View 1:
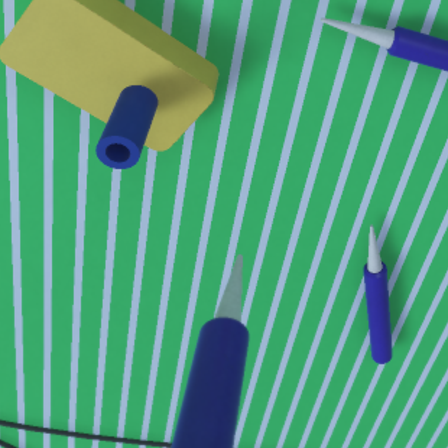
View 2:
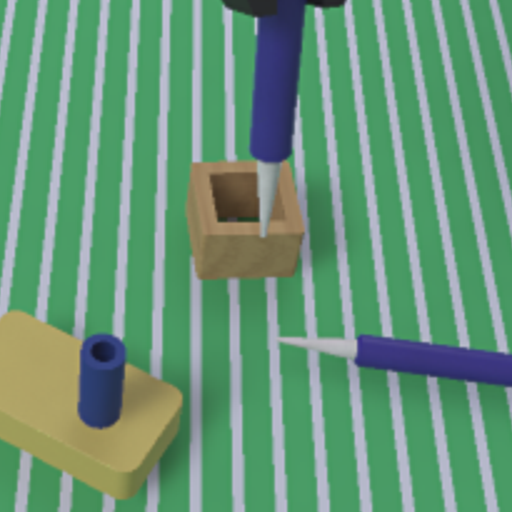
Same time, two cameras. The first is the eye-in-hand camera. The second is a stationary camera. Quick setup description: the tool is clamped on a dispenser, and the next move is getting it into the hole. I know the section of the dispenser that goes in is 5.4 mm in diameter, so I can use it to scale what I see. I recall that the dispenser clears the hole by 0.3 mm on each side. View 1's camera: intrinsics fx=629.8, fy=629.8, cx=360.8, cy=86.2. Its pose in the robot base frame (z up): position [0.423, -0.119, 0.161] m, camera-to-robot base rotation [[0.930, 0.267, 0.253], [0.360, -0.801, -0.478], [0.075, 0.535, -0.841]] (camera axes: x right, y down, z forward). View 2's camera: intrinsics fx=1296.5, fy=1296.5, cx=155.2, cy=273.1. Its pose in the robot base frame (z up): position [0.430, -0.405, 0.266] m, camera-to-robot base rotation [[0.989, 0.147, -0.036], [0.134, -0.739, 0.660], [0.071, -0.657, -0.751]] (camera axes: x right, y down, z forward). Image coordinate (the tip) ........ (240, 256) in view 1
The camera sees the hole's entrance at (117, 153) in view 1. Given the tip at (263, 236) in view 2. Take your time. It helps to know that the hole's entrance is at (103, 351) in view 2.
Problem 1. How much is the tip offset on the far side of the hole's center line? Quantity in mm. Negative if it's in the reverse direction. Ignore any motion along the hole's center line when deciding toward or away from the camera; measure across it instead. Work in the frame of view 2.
9.4

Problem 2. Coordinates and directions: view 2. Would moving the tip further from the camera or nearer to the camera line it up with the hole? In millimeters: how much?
Nearer, 9.4 mm

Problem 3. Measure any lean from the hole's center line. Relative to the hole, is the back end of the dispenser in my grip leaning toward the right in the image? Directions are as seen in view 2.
No

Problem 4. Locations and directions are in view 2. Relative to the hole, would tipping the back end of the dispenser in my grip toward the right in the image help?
Yes

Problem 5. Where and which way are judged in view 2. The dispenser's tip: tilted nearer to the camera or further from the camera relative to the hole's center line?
Nearer

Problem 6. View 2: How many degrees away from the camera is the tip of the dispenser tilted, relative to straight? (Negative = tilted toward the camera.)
-8°
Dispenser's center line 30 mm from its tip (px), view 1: (216, 375)
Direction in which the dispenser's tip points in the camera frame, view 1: [-0.05, -0.39, 0.92]
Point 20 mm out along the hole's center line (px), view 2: (107, 294)
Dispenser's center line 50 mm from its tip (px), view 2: (280, 23)
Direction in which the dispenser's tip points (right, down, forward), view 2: [-0.01, 0.77, 0.64]
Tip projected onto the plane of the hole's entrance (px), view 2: (243, 337)
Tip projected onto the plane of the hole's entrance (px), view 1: (251, 152)
